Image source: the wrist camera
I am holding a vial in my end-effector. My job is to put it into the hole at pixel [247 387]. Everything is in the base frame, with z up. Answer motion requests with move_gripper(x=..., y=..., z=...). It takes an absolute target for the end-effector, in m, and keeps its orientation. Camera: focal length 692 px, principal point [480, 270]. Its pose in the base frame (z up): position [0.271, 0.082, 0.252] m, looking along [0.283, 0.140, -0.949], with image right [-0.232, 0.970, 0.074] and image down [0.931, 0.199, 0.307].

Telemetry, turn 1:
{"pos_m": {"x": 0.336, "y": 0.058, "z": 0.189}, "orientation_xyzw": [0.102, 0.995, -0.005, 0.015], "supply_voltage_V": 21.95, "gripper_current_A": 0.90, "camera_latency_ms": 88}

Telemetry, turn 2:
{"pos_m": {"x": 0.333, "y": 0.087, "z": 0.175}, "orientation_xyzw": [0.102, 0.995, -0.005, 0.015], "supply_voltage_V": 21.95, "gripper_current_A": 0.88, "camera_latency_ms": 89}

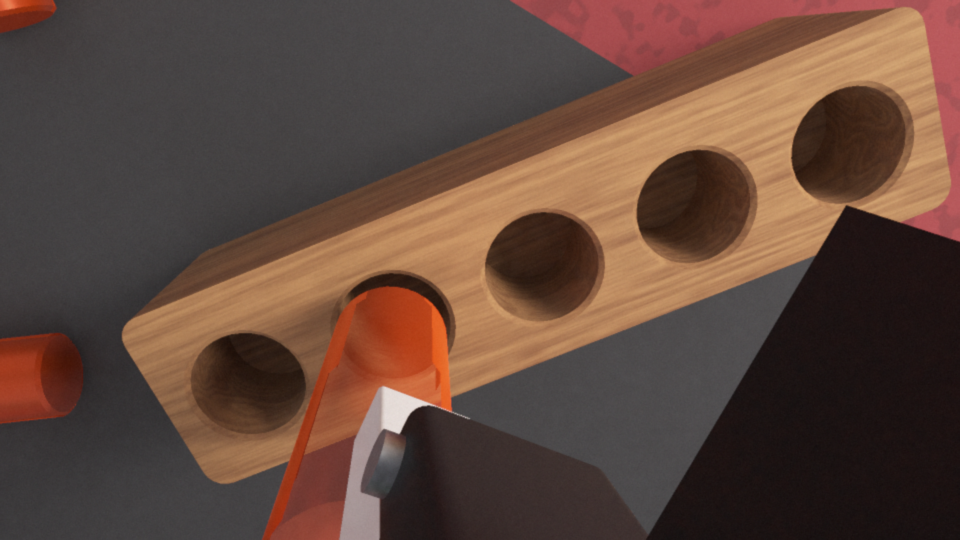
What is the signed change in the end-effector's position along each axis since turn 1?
{"x": -0.003, "y": 0.029, "z": -0.014}

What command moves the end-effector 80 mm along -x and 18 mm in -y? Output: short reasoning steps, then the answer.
Now at {"x": 0.333, "y": 0.087, "z": 0.175}
Move by {"x": -0.080, "y": -0.018, "z": 0.000}
x: 0.333 - 0.080 = 0.253
y: 0.087 - 0.018 = 0.069
z: 0.175 + 0.000 = 0.175
=> move_gripper(x=0.253, y=0.069, z=0.175)
